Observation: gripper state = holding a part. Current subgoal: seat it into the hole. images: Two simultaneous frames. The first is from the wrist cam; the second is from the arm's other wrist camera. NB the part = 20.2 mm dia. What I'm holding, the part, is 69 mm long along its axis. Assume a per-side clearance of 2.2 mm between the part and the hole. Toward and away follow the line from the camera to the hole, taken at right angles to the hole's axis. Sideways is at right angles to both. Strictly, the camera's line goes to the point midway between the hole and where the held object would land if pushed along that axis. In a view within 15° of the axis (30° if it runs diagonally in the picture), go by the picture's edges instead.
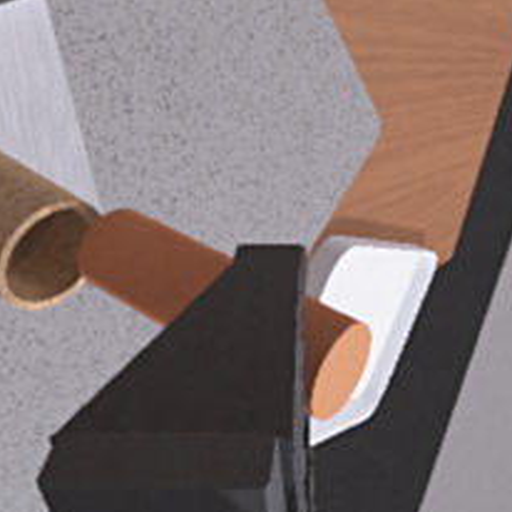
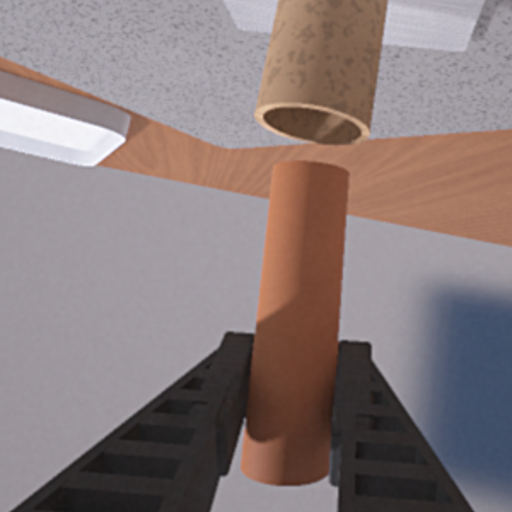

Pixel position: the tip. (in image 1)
[114, 246]
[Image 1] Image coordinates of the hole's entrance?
[55, 255]
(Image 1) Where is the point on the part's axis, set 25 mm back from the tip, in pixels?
[186, 285]
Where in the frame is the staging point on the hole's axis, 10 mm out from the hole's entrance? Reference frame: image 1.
[82, 273]
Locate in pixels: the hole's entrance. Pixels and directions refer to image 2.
[312, 126]
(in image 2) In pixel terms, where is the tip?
[311, 171]
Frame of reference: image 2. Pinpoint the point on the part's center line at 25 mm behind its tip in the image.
[303, 267]
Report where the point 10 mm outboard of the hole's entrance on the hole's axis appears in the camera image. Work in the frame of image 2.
[305, 165]
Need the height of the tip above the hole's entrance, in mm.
8.8
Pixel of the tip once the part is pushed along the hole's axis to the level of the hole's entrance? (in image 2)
[316, 139]
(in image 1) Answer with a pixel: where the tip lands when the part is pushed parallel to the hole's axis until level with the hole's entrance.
[91, 232]
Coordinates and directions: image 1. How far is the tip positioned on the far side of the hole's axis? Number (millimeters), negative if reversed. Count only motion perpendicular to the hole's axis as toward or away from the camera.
4.7
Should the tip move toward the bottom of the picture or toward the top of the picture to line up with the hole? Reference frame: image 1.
down
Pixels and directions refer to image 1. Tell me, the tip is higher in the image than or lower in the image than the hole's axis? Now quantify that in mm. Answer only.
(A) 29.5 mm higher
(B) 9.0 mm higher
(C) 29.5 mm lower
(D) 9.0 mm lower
B
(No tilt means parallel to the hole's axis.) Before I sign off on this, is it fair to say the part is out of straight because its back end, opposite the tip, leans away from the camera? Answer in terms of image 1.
No
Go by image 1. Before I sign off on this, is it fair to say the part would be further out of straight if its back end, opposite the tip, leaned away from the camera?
No
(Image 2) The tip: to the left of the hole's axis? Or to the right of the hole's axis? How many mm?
1.7 mm right
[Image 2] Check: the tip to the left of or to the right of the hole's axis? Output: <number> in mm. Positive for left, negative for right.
-1.7
